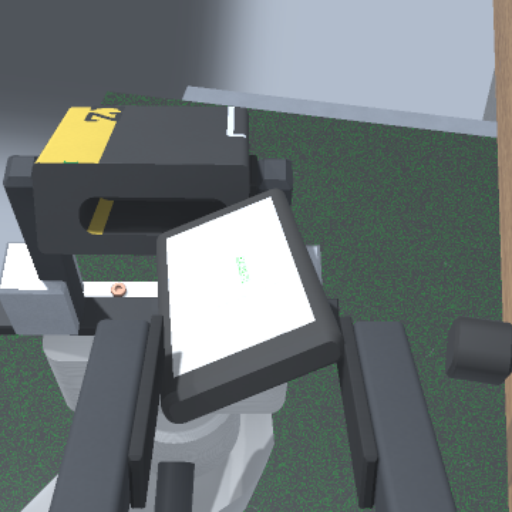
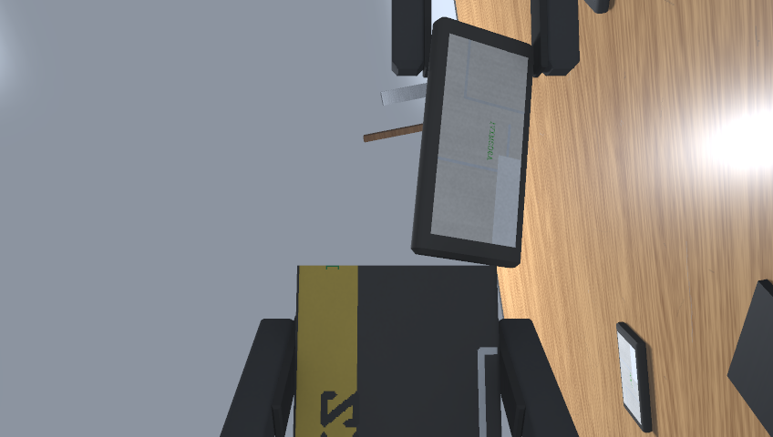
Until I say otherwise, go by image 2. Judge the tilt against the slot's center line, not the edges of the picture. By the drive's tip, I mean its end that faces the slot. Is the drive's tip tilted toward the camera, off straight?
Yes.

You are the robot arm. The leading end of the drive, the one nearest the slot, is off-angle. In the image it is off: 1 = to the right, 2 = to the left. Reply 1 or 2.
2

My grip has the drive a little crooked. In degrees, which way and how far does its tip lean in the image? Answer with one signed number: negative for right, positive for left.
6°

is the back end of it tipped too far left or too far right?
right

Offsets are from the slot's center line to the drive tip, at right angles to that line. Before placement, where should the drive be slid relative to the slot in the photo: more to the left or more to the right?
It should be slid more to the left.

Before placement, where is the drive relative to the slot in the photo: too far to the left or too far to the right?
It's too far to the right.

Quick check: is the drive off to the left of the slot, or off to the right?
It's off to the right.
